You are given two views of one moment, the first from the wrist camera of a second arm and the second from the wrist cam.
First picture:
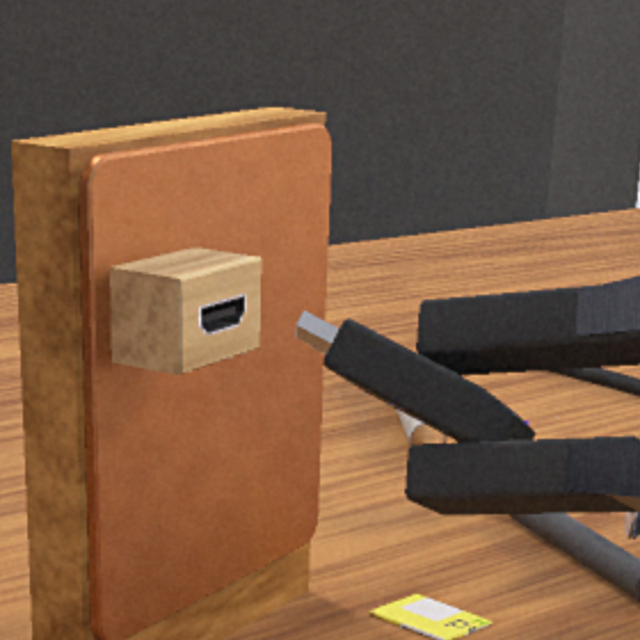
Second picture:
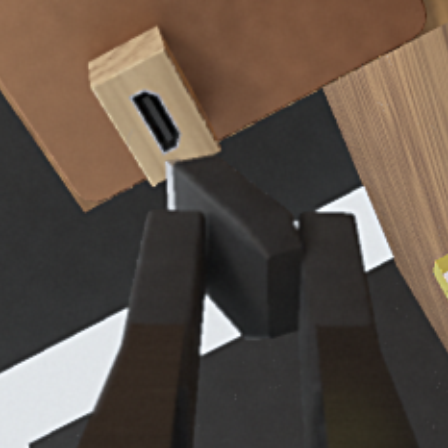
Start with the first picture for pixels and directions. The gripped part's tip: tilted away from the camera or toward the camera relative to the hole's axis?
toward
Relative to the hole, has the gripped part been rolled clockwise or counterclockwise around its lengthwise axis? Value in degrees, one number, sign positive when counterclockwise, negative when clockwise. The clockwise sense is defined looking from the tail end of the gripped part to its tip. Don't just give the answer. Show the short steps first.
Across its tip, its midline runs from (306, 344) to (318, 320)
Matched to the hole, that would run from (309, 344) to (316, 320)
So it's rolled about 26° clockwise
=> -26
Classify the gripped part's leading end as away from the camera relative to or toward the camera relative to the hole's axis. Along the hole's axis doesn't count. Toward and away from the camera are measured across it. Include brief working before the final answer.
The first picture: tip at (312, 332), hole at (222, 315)
The second picture: tip at (178, 192), hole at (158, 120)
Let g be the gap along the axis, d the offset away from the first picture's camera, and s the offset downward in the first picture
s ≈ 0.2 mm
In the first picture it looks 15.8 mm out along the axis: 0.84 g + 0.54 d = 15.8
In the second picture it looks 14.1 mm out along the axis: 0.4 g - 0.92 d - 0.01 s = 14.1
Solving: g = 22.4 mm, d = -5.6 mm
=> toward
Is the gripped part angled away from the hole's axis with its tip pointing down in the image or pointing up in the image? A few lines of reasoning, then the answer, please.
Tip at (312, 332)
30 mm back along its center line: (454, 407)
If it were straight, that would be at (467, 359)
The difference has a component of 50.0 px down in the image
At about 6.14 px/mm, that's 50.0 / 6.14 = 8.1 mm
Its tail end leans asin(8.1 / 30) = 16° that way, so its tip points up in the image
=> up
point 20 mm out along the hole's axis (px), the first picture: (316, 331)
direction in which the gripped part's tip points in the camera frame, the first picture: [-0.80, -0.50, 0.33]
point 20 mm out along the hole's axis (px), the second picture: (168, 161)
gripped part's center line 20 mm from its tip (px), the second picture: (222, 234)
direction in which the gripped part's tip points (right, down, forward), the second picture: [-0.44, -0.34, 0.83]
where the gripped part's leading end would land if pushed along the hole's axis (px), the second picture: (165, 144)
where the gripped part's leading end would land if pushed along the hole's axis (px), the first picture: (205, 313)
